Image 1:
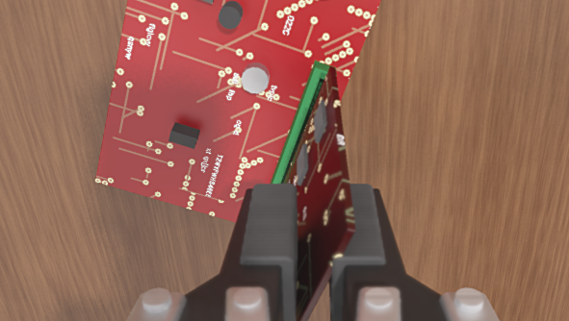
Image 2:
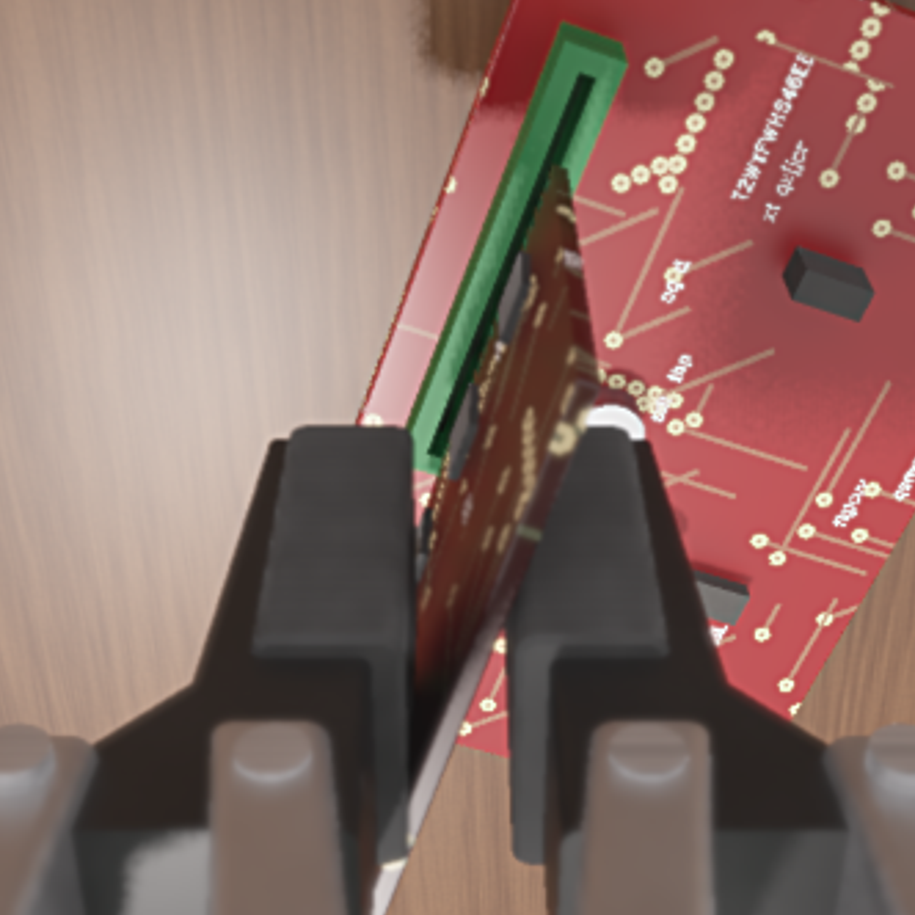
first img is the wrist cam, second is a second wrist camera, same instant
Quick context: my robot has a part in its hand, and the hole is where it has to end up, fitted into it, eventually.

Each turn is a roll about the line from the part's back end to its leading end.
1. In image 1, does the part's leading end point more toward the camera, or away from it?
away
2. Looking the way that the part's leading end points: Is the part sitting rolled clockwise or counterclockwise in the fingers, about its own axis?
clockwise
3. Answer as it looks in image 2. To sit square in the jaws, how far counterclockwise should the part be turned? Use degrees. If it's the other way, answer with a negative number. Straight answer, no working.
+19
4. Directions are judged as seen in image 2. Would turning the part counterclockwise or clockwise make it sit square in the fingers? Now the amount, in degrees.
counterclockwise, 19 degrees
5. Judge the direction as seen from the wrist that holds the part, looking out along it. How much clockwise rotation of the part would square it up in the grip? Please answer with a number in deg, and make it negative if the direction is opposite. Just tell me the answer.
-19
